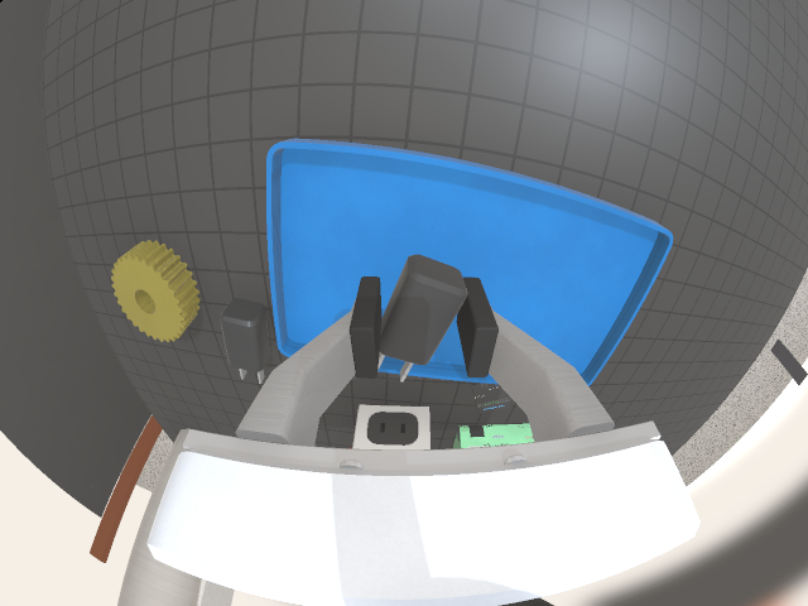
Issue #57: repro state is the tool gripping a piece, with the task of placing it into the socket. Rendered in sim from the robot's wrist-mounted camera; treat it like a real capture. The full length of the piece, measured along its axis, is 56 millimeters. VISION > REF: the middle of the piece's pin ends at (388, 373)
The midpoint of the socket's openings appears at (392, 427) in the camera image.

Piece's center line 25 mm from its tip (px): (408, 333)
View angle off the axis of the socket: 33°
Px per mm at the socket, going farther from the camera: 1.3
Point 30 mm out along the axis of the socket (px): (391, 397)
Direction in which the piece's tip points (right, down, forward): [-0.38, 0.78, 0.50]
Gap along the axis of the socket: 62.8 mm
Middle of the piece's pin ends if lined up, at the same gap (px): (388, 355)
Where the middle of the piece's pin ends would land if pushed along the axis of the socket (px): (392, 444)
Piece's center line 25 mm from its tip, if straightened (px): (386, 331)
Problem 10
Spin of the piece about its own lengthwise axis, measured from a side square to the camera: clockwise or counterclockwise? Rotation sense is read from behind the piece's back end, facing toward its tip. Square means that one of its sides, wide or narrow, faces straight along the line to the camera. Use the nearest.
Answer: Counterclockwise
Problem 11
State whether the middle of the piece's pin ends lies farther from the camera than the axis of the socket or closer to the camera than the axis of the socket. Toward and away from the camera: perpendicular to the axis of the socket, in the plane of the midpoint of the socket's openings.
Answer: Closer
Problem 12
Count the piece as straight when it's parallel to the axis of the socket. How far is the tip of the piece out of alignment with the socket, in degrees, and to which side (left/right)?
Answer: 21 degrees, left
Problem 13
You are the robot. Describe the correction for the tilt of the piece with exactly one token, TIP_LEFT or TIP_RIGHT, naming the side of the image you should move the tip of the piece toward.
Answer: TIP_RIGHT
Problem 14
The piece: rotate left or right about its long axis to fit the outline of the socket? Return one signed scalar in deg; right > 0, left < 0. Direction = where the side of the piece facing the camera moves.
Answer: -2
